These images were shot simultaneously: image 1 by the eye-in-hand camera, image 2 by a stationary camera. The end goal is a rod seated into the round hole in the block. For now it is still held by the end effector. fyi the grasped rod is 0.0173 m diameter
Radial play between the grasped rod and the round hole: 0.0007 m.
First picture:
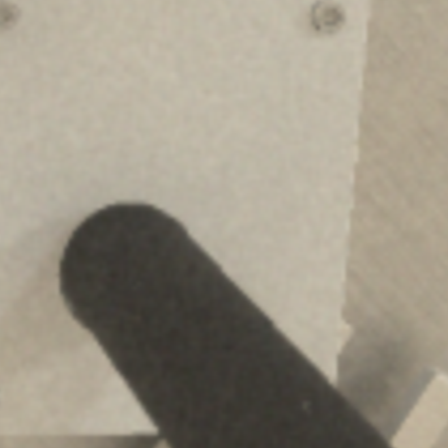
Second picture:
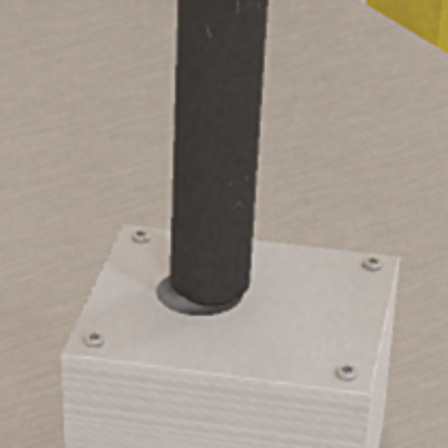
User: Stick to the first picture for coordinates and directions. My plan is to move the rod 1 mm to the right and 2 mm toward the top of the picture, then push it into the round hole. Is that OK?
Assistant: No. That move goes the wrong way. Move the rod 1 mm to the right and 2 mm toward the bottom of the picture. Then slide it straight in.

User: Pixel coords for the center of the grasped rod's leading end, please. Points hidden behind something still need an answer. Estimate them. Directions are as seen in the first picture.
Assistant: (122, 260)

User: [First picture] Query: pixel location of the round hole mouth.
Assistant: (129, 273)

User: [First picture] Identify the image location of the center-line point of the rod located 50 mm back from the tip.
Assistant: (257, 428)

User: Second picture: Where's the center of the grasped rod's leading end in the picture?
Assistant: (209, 288)

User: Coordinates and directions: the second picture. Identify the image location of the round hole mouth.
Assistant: (199, 291)

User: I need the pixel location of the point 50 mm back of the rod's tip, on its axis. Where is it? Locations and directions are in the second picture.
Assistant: (219, 77)

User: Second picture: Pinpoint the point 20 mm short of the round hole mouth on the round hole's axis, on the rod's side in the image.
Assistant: (201, 210)

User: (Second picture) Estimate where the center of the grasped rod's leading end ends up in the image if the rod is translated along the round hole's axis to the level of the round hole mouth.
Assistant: (209, 290)

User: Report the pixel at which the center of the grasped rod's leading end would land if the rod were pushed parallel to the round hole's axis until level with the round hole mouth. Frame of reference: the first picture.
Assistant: (121, 259)
